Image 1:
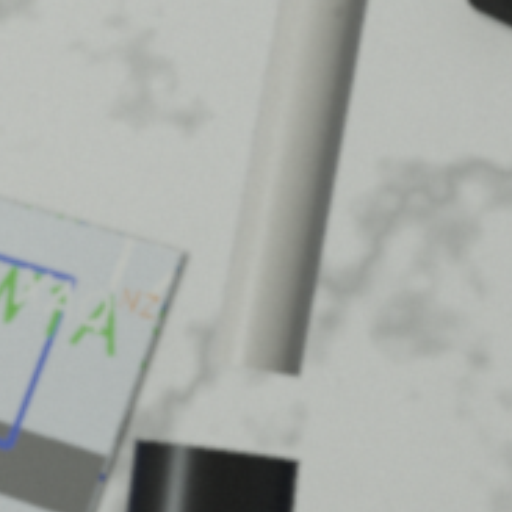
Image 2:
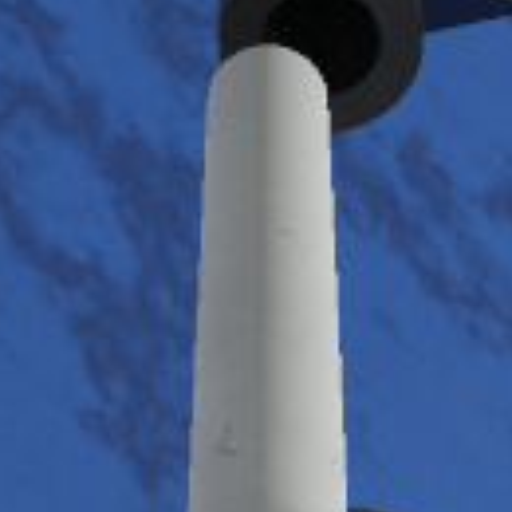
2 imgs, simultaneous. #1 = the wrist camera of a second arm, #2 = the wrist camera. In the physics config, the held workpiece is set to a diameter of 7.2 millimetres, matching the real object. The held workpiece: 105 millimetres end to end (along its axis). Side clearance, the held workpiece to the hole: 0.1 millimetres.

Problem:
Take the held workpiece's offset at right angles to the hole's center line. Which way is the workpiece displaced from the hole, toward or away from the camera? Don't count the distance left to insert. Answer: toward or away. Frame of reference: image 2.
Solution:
away

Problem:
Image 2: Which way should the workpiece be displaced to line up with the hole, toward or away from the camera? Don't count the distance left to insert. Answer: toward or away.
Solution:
toward

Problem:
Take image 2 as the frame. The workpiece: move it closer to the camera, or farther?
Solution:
Closer

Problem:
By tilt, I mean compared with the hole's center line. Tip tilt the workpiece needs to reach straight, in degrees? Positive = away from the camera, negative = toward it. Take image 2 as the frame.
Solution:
-7°

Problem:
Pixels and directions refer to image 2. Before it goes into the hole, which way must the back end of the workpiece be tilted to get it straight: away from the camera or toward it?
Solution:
The back end must be tilted 7° away from the camera.

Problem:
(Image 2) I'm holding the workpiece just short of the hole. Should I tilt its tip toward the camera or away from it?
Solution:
Toward the camera.

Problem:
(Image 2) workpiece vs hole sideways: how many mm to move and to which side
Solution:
3.3 mm, right

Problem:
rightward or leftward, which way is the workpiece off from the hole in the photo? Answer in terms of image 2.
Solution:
leftward

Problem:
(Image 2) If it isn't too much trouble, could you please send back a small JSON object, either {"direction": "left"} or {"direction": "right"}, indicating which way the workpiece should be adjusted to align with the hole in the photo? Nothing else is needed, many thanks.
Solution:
{"direction": "right"}
